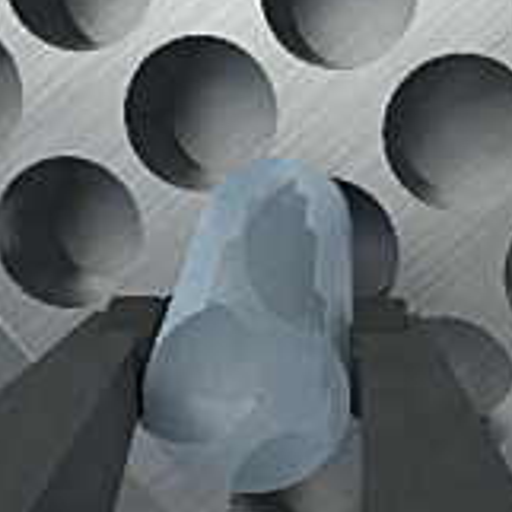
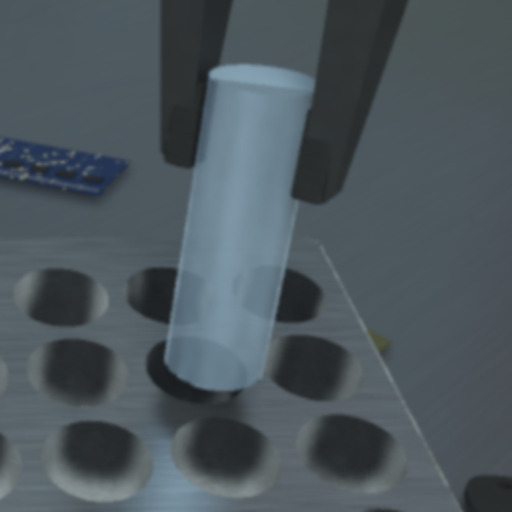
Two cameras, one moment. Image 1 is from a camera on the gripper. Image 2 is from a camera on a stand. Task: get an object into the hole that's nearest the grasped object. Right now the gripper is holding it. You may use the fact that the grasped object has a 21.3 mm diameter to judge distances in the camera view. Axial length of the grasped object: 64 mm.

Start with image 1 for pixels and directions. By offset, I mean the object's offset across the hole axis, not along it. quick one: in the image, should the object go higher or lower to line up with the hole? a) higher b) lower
b

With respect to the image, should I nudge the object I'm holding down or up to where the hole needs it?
down

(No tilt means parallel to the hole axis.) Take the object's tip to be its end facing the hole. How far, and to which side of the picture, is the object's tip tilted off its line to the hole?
7° to the left

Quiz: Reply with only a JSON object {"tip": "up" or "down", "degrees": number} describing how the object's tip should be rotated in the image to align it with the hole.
{"tip": "down", "degrees": 10}

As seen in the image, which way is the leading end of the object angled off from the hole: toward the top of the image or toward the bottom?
top

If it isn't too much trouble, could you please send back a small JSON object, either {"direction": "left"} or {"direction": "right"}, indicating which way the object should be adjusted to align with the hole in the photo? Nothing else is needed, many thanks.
{"direction": "right"}

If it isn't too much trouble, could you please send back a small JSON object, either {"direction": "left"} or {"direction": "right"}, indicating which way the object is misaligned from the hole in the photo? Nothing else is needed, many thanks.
{"direction": "left"}
